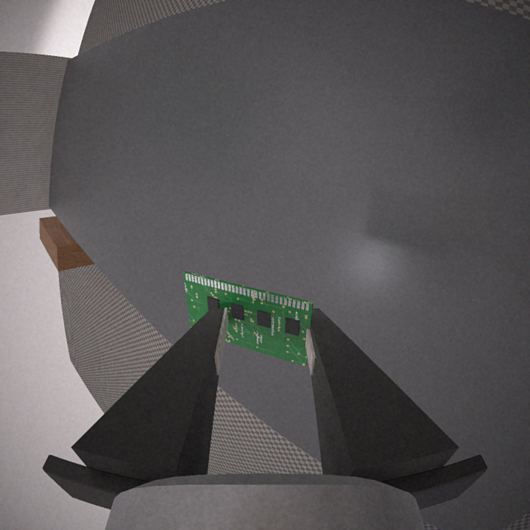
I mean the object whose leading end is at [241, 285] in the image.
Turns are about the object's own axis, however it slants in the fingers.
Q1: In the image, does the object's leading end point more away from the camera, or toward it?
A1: toward
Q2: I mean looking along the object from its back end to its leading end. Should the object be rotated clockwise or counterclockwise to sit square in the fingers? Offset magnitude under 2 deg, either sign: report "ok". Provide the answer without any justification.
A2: clockwise
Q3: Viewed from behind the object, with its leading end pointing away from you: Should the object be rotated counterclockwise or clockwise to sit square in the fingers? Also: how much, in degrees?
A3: 25.7 deg clockwise
